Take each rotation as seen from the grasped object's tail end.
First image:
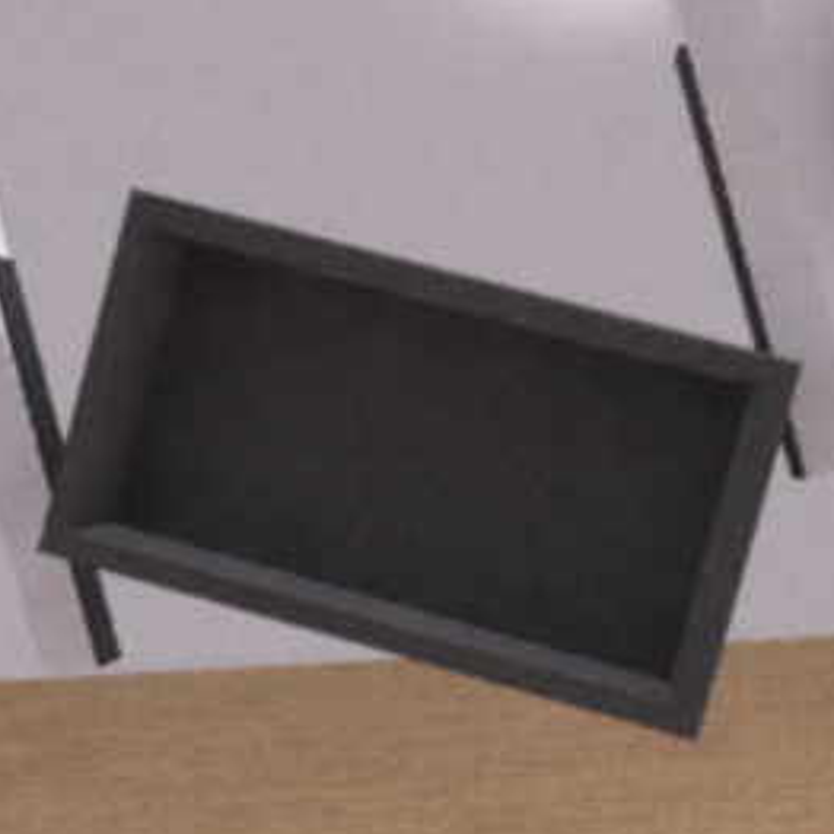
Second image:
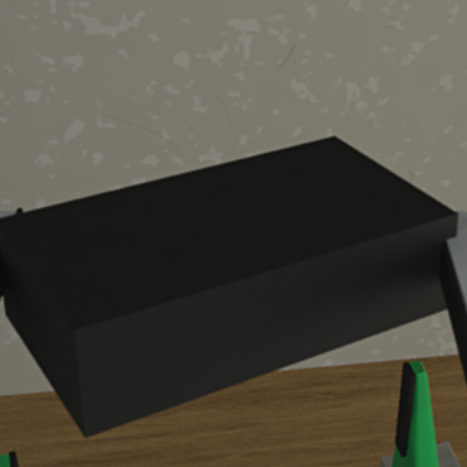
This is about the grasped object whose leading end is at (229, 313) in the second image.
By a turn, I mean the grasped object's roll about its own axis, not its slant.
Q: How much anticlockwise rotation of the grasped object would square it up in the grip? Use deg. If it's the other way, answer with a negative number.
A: -31
